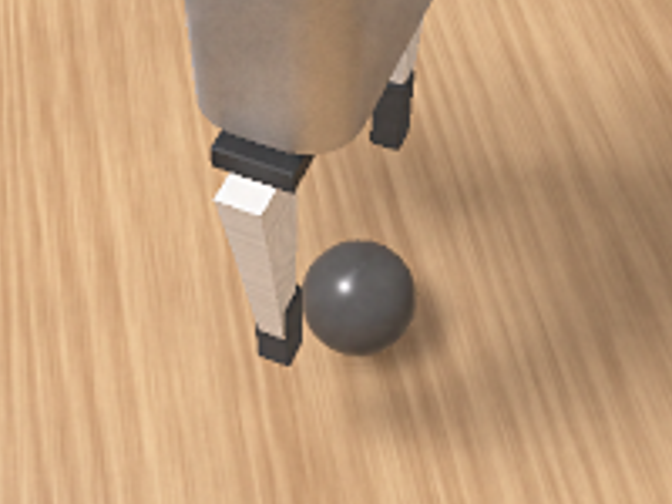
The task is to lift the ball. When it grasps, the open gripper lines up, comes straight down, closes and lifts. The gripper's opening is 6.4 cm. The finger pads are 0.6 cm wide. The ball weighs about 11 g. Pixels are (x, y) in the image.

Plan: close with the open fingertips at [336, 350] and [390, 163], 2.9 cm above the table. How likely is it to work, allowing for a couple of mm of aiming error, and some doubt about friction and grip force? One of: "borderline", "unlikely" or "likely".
unlikely
